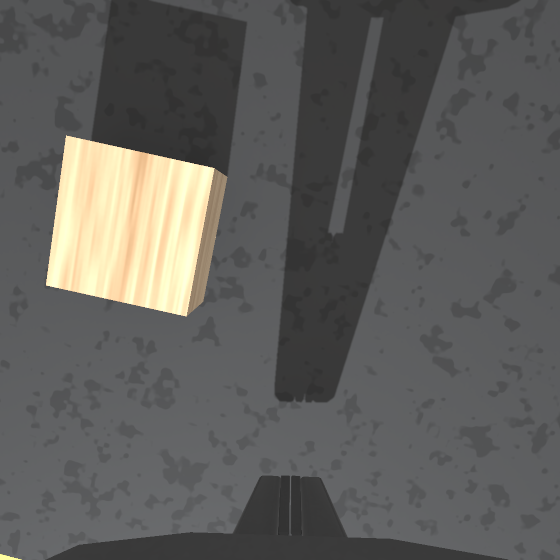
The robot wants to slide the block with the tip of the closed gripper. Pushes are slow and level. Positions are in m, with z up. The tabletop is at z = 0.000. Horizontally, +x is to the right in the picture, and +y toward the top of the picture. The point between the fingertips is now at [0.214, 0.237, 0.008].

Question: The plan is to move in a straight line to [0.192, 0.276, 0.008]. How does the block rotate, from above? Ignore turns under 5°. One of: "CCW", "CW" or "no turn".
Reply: no turn

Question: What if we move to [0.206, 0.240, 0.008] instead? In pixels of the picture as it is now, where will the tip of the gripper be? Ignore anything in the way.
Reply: [251, 466]
